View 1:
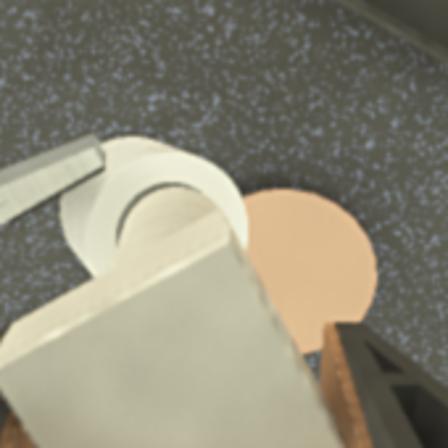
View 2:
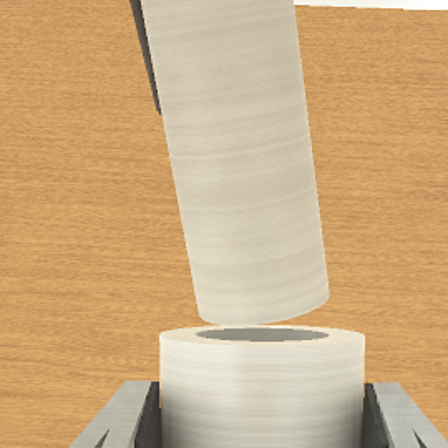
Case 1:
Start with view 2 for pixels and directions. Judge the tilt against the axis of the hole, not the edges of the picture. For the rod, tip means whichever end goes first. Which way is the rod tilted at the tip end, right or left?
Right
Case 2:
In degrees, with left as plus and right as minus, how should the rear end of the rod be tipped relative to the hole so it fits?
-9°
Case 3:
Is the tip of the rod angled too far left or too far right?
Too far right
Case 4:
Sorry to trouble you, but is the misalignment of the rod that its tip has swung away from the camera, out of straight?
Yes
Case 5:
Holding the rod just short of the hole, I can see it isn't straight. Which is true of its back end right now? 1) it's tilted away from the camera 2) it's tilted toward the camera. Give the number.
2
